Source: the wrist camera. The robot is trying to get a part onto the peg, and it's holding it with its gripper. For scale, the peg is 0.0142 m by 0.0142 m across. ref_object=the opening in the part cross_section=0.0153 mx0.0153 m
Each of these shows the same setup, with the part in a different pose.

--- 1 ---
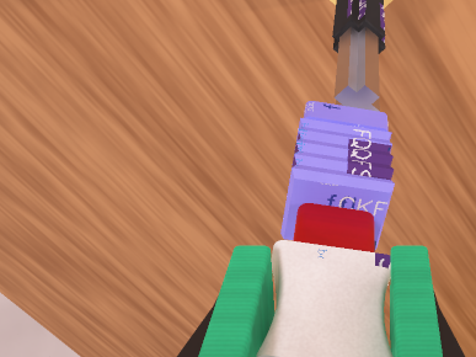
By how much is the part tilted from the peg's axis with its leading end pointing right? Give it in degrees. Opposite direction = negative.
0

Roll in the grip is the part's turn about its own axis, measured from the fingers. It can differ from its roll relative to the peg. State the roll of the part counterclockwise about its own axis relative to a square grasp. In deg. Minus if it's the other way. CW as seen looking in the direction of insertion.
-11

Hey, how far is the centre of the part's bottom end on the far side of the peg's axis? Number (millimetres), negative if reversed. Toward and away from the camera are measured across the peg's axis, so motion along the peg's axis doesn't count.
-0.3

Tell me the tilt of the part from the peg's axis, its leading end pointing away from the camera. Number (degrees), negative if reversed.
0
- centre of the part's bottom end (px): [340, 139]

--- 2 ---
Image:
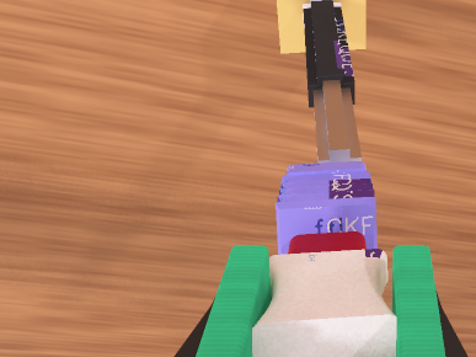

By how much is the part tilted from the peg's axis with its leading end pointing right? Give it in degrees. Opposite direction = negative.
2

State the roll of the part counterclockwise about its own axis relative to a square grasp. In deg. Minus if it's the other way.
2

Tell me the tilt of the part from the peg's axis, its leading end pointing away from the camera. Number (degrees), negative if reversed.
23
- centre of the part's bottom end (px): [328, 200]

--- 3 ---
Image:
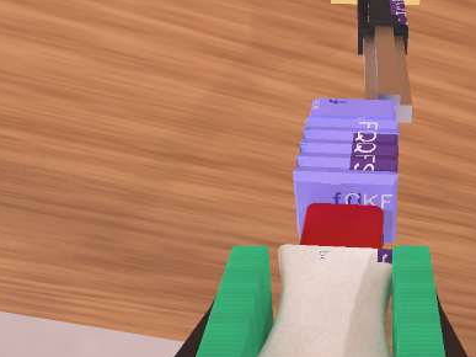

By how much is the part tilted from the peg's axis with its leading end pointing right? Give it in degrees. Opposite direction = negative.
4

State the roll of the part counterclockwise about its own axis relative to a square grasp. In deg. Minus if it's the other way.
0

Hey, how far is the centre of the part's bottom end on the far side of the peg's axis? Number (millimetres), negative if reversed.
-1.0

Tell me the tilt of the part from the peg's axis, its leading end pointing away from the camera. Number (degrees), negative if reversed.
0
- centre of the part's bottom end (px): [355, 131]

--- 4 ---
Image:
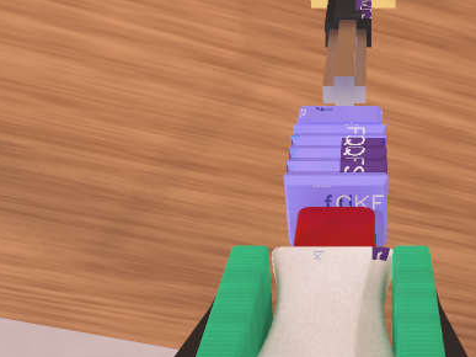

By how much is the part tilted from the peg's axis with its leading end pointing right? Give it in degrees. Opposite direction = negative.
0

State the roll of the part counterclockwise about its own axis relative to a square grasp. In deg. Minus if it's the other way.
0

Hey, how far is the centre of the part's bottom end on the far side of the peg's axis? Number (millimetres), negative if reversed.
0.0

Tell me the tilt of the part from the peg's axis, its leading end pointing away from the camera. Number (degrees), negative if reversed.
0
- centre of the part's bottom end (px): [341, 139]

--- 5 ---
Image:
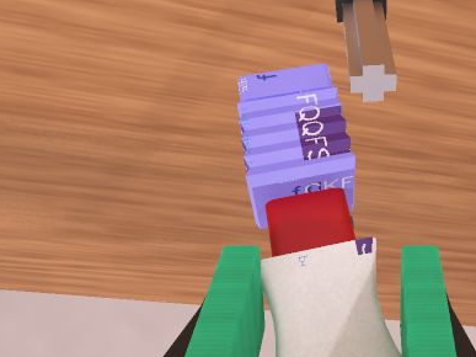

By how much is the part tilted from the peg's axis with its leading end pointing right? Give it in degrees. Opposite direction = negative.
-8

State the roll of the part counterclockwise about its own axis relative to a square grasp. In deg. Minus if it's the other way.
-2

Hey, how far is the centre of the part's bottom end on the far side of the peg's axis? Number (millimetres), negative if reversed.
-9.8

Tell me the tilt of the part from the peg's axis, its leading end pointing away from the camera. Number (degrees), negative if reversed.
-12
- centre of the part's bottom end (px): [286, 97]
